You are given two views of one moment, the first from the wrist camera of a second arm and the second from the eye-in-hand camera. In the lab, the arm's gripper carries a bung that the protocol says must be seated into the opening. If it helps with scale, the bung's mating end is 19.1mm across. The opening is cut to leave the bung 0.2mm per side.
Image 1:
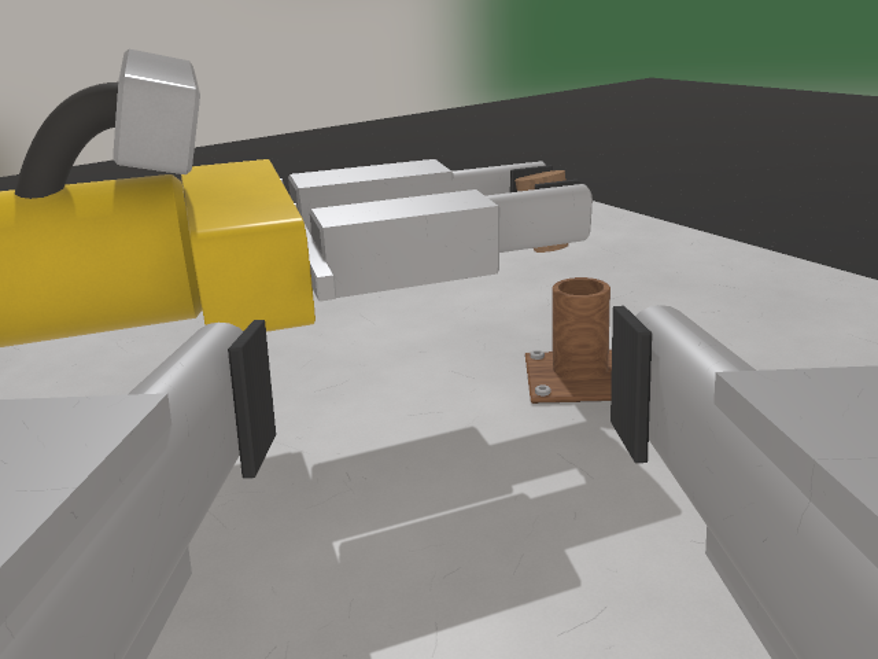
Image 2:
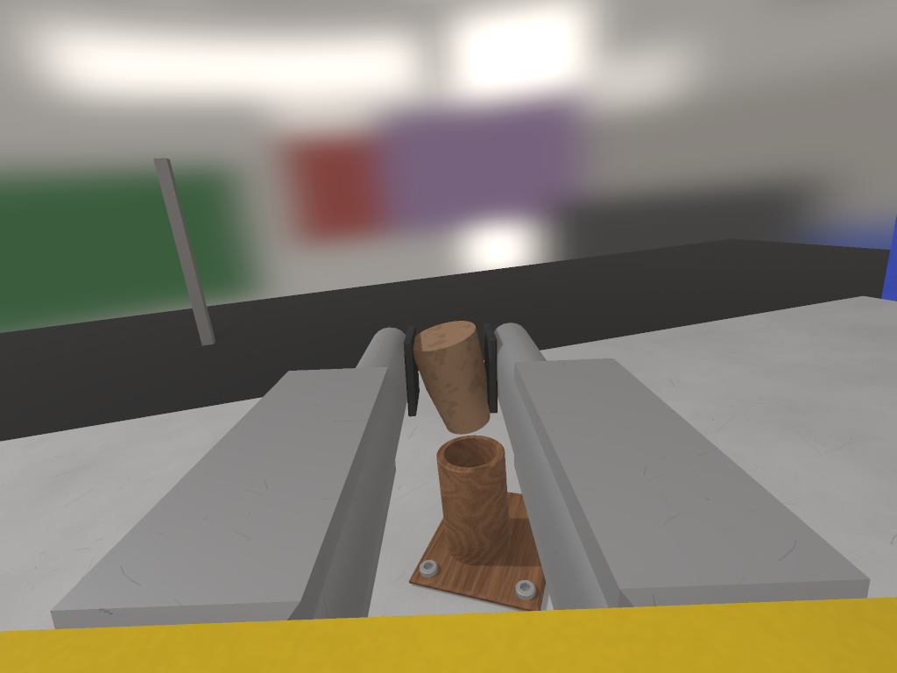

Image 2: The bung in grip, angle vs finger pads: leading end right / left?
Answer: Right

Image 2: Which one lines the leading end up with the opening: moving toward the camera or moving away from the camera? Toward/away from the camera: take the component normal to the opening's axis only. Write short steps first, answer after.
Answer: Image 2: leading end at x=468, y=420, opening at x=470, y=451
Image 1: leading end at x=551, y=248, opening at x=581, y=287
Let g be the gap along the axis, d the offset away from image 2's camera, and s the offset to the right in image 2
s ≈ 0.2 mm
In image 2 it looks 9.7 mm out along the axis: 0.85 g + 0.52 d = 9.7
In image 1 it looks -12.3 mm across the axis (right is positive): 0.89 d + 0.46 s = -12.3
Solving: g = 19.9 mm, d = -13.9 mm
Answer: Away

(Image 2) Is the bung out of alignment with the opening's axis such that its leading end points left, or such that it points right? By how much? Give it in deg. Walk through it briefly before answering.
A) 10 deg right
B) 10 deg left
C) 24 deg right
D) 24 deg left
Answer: Leading end at x=468, y=420
30 mm back along its center line: x=442, y=336
If it were straight, that would be at x=460, y=330
The difference has a component of 17.8 px left
At about 3.36 px/mm, that's 17.8 / 3.36 = 5.3 mm
Its top leans asin(5.3 / 30) = 10° that way, so its leading end points right
Answer: A

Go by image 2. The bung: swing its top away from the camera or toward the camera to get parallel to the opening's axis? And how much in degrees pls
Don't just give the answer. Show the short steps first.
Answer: Leading end at x=468, y=420
30 mm back along its center line: x=442, y=336
If it were straight, that would be at x=460, y=330
The difference has a component of 2.3 px toward the camera
At about 0.95 px/mm, that's 2.3 / 0.95 = 2.4 mm
Its top leans asin(2.4 / 30) = 5° that way, so its leading end points away from the camera
Answer: Away, 5 deg
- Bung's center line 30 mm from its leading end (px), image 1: x=539, y=176
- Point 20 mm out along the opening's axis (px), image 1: x=581, y=242
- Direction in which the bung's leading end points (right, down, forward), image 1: [0.19, 0.95, 0.26]
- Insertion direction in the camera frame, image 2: [0.09, 0.95, 0.28]
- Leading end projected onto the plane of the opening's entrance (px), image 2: x=472, y=474
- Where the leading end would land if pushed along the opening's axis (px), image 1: x=551, y=292
